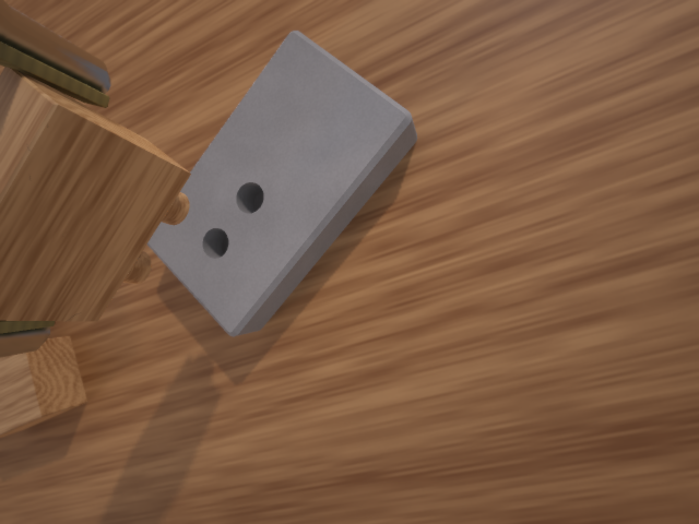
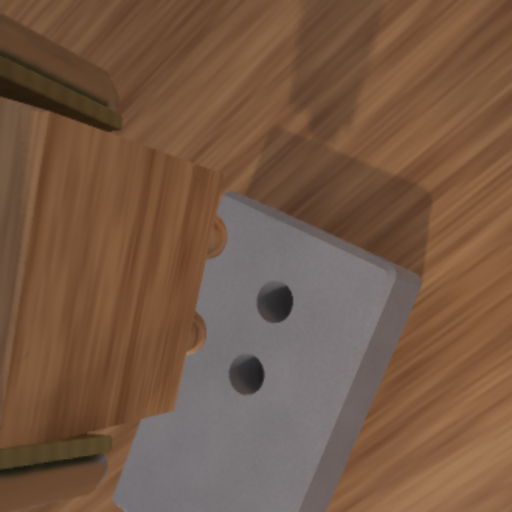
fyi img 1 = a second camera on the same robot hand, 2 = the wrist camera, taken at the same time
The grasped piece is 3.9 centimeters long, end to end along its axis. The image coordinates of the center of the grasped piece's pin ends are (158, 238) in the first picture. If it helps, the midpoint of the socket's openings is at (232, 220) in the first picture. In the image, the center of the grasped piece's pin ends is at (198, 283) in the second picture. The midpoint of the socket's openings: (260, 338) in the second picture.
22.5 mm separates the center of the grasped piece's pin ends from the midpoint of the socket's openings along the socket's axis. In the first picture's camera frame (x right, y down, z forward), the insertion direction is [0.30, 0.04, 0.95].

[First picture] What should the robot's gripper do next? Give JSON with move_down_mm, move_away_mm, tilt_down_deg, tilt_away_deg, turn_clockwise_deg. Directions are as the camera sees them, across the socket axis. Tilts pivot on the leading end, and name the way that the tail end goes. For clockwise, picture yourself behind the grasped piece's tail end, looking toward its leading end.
{"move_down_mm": -9.1, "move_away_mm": -5.0, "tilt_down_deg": 5, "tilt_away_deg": -4, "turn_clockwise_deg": 7}
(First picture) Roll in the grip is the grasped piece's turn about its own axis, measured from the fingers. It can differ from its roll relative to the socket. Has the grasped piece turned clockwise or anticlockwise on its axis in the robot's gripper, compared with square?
Clockwise
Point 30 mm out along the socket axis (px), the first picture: (158, 200)
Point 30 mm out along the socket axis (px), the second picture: (144, 333)
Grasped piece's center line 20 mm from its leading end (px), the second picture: (102, 278)
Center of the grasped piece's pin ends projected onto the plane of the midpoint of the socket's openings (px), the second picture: (276, 296)
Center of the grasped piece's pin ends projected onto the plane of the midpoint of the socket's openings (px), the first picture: (213, 246)
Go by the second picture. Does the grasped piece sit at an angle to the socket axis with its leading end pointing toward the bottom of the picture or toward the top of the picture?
Up
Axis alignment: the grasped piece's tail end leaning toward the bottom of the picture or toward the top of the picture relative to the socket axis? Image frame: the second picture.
Down
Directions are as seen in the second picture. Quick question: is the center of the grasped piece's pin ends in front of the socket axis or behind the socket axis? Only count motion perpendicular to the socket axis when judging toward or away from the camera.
In front
